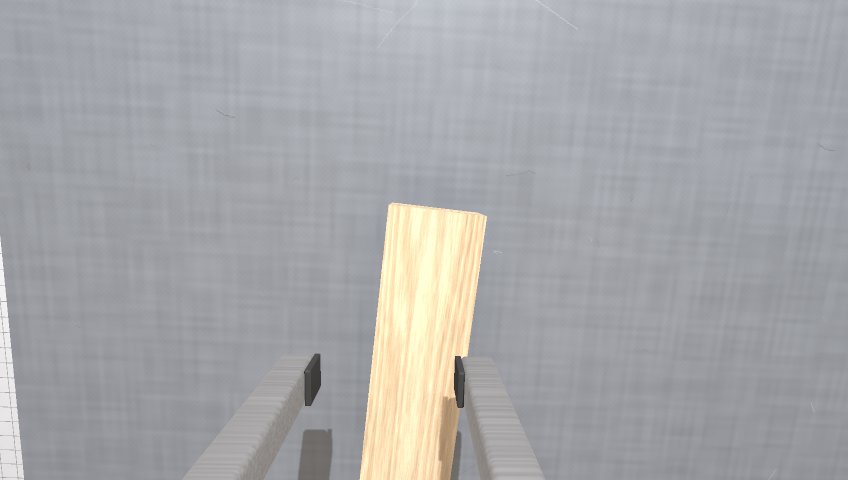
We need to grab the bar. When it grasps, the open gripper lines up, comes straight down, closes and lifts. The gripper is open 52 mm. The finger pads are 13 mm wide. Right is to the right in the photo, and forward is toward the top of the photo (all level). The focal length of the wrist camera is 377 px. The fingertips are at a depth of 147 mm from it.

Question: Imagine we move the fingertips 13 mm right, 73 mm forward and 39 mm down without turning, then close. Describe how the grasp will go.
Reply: The fingers miss it, and close on air.

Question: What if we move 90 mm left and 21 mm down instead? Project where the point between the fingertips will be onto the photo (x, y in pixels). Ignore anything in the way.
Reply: (188, 349)

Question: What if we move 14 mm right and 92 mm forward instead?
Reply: (422, 127)

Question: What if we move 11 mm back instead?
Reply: (388, 397)
